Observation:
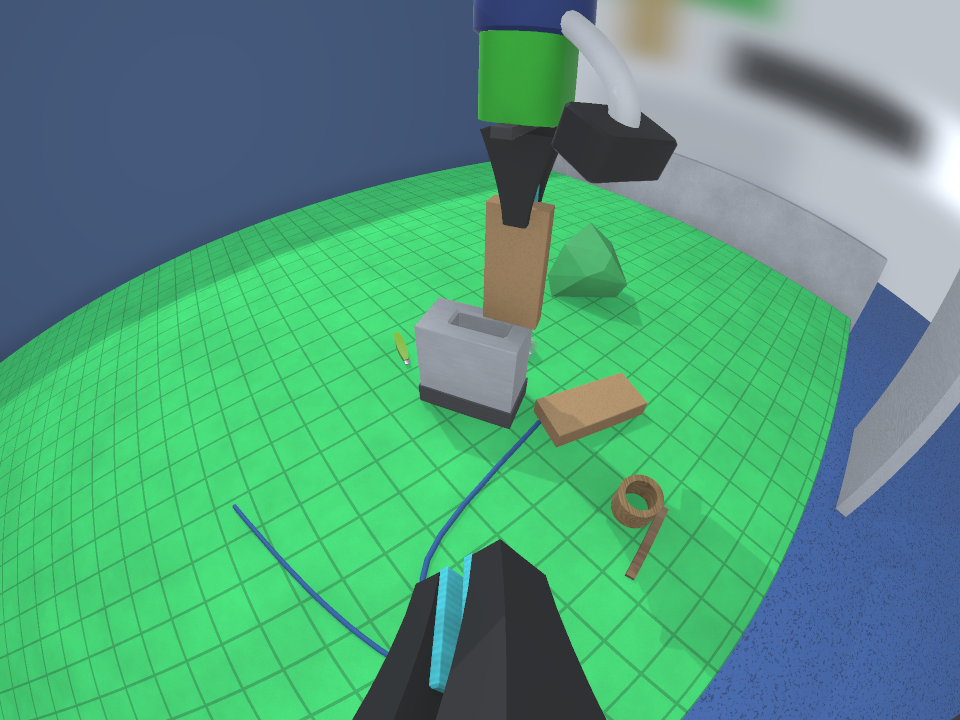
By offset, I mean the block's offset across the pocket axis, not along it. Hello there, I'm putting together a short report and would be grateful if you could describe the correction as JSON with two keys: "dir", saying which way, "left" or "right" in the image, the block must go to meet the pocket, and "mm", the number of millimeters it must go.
{"dir": "left", "mm": 22.0}
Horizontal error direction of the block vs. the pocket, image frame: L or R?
R
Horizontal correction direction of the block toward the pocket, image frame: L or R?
L
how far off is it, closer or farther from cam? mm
farther, 8.3 mm
